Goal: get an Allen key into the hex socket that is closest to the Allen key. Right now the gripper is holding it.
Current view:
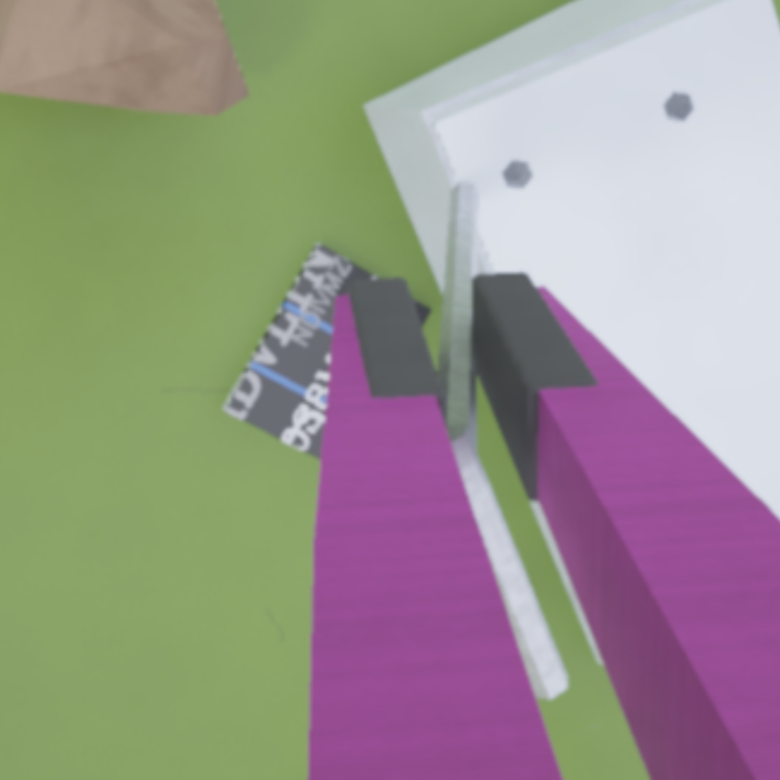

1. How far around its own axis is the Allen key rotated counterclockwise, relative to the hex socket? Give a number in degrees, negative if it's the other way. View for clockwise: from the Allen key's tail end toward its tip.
-1.2

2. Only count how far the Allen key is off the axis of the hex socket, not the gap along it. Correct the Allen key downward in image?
No

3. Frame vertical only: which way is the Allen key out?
Toward the bottom

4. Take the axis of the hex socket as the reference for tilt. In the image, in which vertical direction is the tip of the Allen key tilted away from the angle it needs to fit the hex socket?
Up

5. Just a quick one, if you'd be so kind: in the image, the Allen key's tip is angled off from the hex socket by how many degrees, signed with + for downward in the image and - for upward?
-4.6°

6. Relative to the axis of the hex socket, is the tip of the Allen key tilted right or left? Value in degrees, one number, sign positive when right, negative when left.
8.6

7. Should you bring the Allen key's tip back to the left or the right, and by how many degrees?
The left, 8.6°

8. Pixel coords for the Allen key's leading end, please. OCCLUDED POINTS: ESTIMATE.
(464, 192)

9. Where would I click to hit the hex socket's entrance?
(517, 174)

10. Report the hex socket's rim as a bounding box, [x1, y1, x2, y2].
[502, 159, 533, 189]

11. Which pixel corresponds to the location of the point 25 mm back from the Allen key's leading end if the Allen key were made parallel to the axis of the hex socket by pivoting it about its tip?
(491, 236)
